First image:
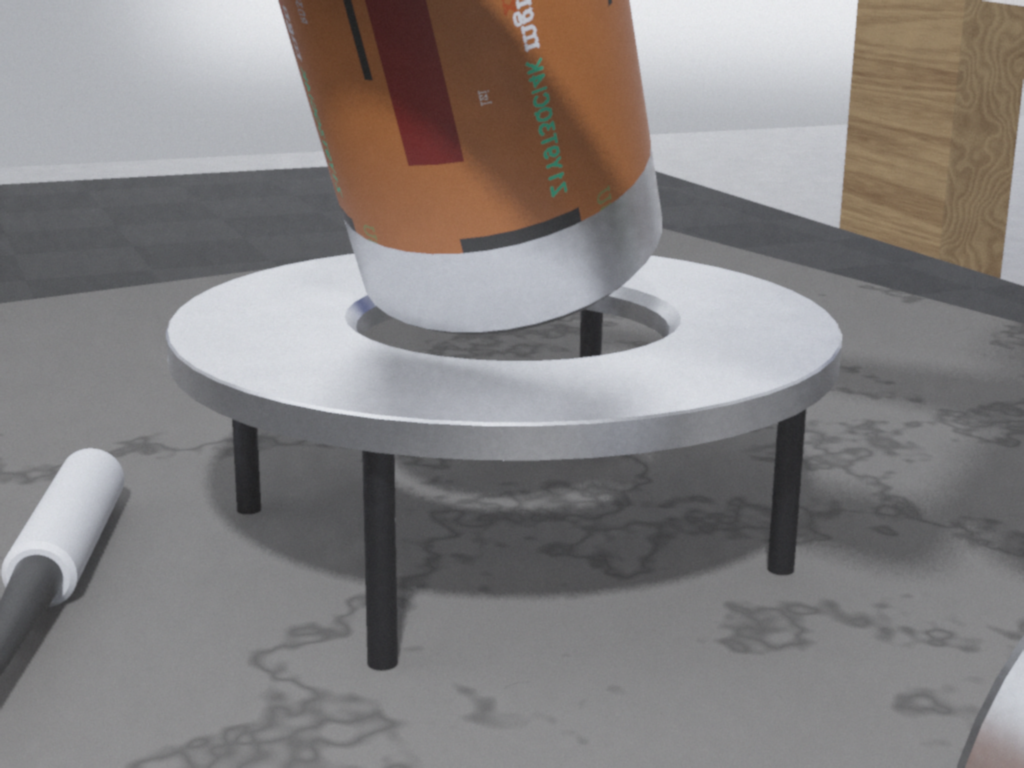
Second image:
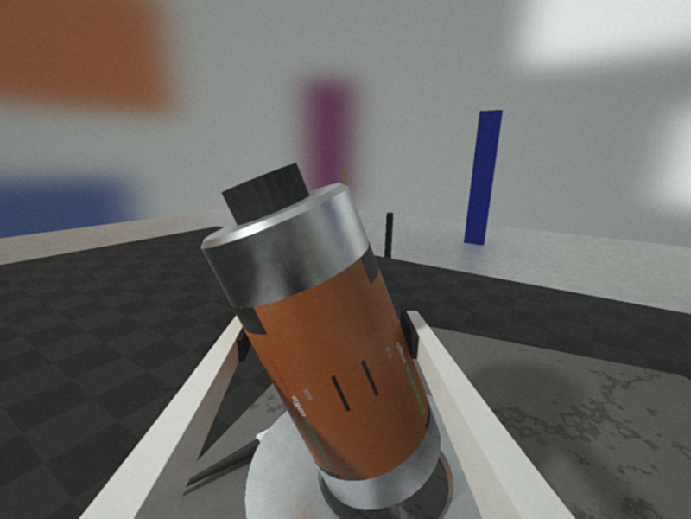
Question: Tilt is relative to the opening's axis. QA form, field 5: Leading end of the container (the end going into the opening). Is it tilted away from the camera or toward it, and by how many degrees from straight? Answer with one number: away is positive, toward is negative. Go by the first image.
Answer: 18.8°
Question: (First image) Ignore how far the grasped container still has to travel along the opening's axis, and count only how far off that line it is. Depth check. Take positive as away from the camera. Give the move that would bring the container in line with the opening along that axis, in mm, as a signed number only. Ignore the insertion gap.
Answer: +2
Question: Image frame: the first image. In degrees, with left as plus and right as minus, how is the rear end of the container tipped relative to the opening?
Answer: +11.4°
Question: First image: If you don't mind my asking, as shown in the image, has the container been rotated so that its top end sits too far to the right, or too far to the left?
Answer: Its top end sits 11.4° too far to the left.
